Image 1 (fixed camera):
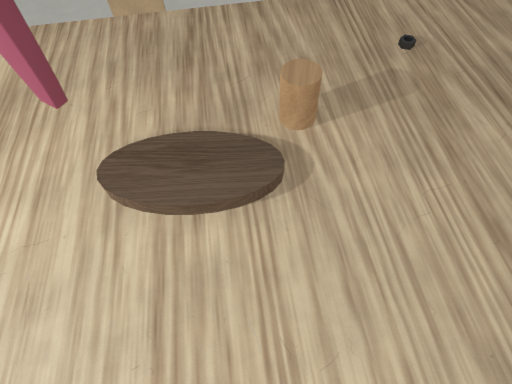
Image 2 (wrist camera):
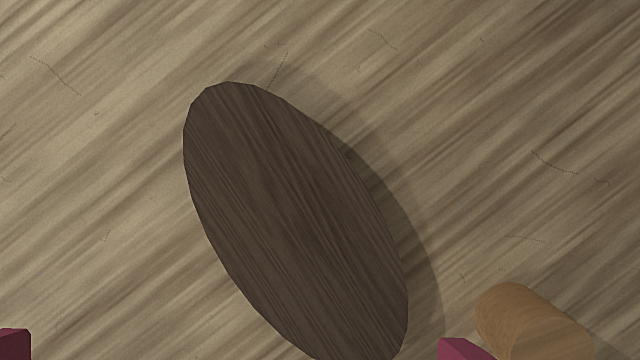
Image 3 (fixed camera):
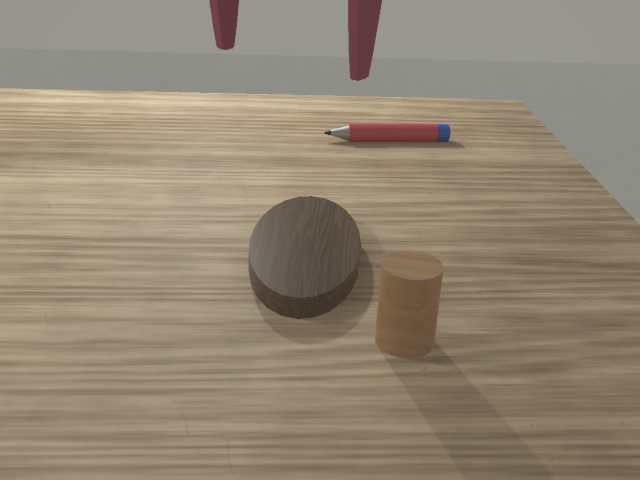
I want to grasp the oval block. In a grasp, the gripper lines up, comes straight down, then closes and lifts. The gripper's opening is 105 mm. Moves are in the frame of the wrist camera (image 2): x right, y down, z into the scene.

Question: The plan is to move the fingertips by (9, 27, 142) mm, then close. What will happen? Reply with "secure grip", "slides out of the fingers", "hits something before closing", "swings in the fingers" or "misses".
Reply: hits something before closing
